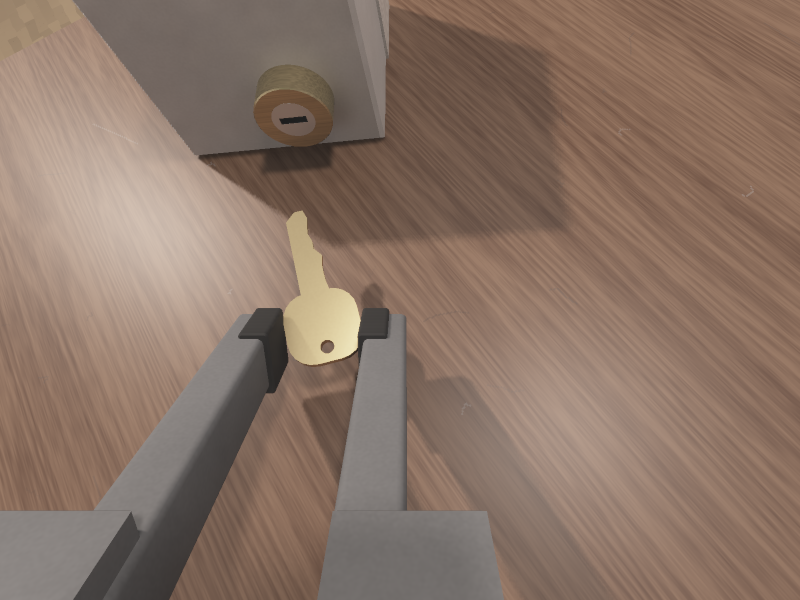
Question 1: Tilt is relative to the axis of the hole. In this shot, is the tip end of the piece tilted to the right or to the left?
It's tilted to the left.
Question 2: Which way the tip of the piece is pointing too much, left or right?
It points too much to the left.
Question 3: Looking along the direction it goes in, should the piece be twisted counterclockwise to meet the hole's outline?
Yes.
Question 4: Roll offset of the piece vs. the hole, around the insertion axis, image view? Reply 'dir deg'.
cw 7
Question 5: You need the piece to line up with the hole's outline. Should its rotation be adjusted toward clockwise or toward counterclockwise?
It should be adjusted toward counterclockwise.
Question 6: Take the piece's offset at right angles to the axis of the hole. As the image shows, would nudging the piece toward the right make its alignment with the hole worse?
Yes
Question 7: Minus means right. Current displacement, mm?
-4.8 mm
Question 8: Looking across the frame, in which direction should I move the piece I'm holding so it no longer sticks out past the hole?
To the left.
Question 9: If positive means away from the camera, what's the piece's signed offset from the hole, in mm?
+1.2 mm
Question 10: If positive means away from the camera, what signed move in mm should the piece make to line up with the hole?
-1.2 mm
